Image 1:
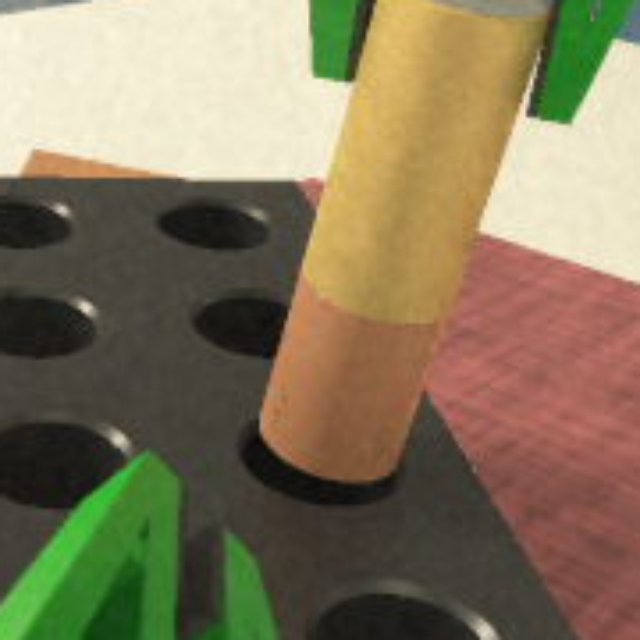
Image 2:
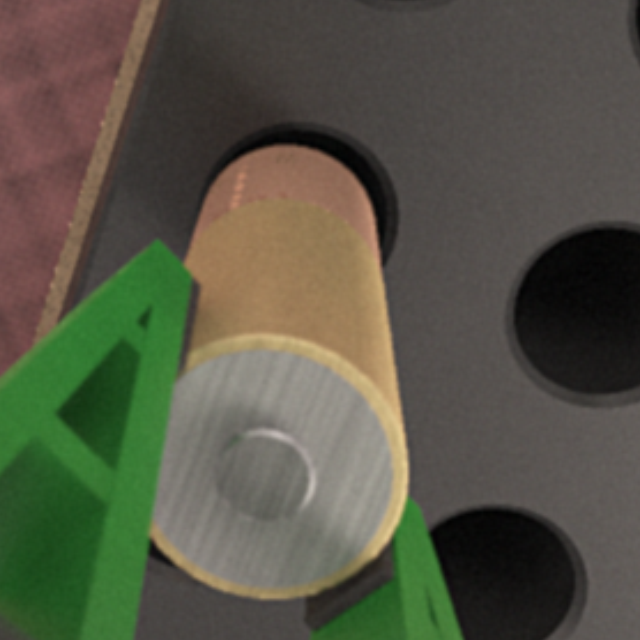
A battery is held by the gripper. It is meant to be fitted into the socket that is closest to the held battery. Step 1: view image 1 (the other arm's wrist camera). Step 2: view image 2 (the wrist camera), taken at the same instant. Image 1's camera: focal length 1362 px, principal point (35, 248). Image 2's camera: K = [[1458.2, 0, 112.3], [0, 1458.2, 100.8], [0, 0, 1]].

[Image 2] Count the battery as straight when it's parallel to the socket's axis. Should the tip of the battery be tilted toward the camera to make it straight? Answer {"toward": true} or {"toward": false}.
{"toward": true}
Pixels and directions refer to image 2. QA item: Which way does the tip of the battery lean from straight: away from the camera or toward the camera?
The tip leans 5° away from the camera.
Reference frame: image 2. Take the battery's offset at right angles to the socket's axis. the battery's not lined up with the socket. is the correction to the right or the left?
to the right
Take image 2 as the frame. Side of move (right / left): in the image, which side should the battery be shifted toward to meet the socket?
Right
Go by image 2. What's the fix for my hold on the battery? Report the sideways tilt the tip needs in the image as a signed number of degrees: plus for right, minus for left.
-4°
